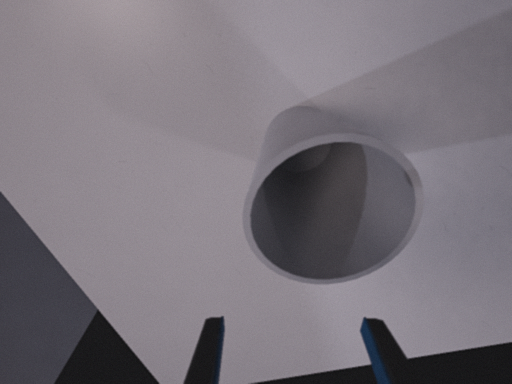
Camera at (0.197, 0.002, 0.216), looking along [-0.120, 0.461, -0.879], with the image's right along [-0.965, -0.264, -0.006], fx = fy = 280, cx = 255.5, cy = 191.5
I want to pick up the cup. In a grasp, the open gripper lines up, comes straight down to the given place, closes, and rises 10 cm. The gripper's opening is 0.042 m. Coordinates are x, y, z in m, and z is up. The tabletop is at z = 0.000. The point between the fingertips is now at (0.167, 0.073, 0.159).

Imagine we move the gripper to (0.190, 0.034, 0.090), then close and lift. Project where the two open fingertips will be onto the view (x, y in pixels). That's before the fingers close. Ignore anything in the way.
(207, 123) and (300, 123)

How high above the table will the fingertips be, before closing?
0.090 m

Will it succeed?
No.
